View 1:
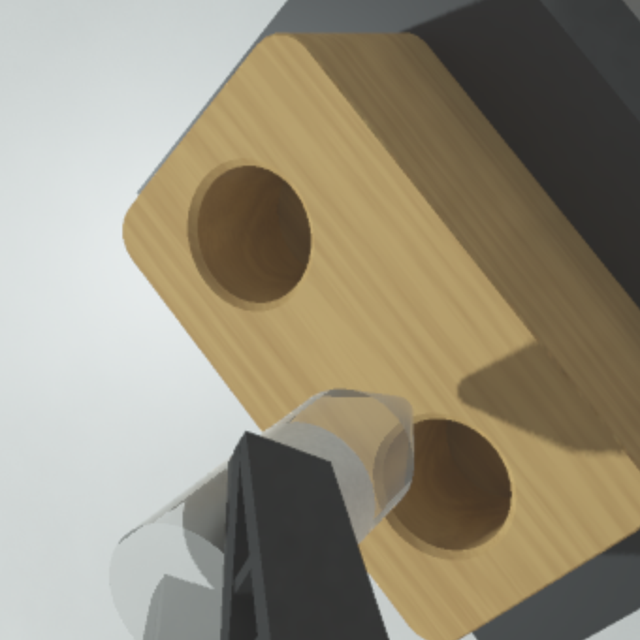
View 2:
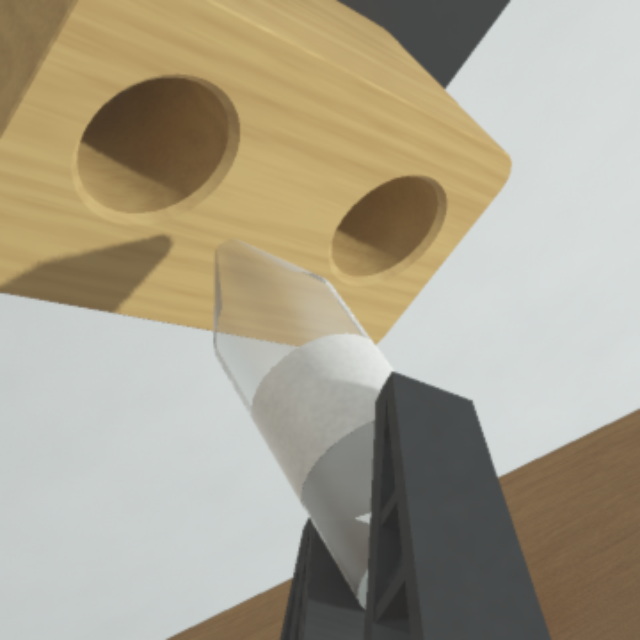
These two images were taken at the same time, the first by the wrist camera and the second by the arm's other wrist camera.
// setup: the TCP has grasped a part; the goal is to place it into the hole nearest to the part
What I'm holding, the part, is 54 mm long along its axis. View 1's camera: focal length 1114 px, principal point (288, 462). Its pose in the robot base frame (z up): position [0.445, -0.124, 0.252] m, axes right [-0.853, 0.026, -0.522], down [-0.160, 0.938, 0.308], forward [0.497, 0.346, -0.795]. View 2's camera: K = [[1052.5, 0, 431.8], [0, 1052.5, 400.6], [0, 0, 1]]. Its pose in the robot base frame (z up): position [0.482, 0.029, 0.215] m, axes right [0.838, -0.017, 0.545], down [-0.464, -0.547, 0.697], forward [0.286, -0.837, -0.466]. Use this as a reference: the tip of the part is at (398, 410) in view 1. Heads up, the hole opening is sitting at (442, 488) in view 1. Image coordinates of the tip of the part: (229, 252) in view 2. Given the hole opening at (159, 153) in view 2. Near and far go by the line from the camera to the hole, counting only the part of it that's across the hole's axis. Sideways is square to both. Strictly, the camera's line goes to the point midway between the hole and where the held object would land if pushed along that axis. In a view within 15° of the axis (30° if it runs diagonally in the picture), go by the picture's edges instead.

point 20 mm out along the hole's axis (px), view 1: (378, 538)
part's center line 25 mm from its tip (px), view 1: (316, 483)
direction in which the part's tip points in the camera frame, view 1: [0.47, -0.38, 0.79]
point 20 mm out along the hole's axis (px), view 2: (231, 254)
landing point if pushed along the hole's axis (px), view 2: (204, 216)
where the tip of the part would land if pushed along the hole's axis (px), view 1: (422, 396)
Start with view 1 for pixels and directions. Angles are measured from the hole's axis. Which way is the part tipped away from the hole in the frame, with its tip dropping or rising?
rising
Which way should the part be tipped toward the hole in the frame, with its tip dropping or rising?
dropping
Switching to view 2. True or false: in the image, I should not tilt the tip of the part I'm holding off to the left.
False
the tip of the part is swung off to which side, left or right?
right
